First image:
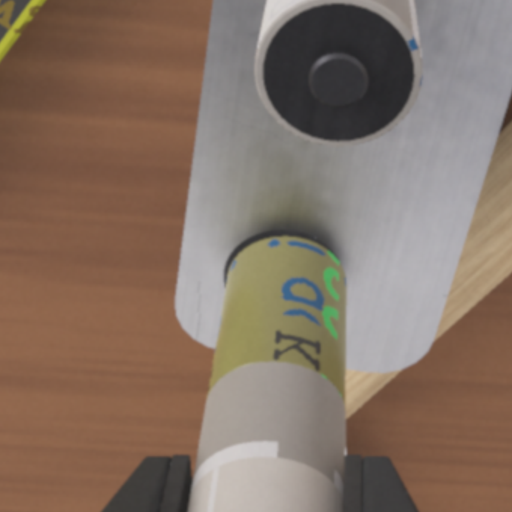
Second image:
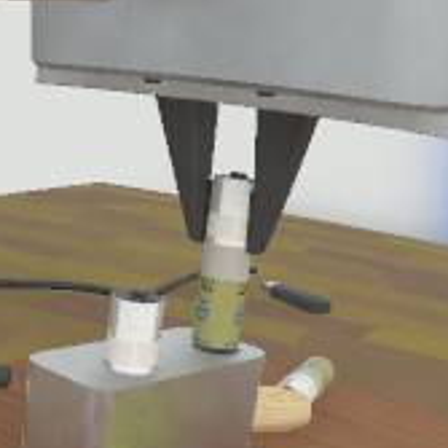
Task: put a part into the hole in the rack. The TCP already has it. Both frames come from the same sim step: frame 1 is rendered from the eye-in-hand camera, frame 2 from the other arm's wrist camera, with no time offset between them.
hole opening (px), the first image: (283, 279)
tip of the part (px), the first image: (287, 282)
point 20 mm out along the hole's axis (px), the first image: (271, 398)
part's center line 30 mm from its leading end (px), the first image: (268, 488)
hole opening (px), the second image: (216, 347)
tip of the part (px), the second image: (214, 343)
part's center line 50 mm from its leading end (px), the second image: (238, 177)
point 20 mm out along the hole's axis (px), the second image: (225, 282)
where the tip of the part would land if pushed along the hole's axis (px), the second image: (213, 347)
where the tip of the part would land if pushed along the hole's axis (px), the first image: (288, 275)

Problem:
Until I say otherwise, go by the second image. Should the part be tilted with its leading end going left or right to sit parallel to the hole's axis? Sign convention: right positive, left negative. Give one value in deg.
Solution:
1

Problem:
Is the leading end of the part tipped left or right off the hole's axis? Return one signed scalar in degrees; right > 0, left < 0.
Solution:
-1

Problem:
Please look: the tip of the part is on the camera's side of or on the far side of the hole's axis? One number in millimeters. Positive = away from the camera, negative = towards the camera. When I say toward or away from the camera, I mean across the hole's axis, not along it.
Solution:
-0.4

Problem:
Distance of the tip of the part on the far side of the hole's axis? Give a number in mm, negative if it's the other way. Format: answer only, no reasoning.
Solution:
-0.4

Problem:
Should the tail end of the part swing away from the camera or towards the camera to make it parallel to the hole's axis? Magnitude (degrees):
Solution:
towards, 2°

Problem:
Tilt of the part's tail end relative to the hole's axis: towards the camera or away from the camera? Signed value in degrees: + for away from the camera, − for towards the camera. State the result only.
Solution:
2
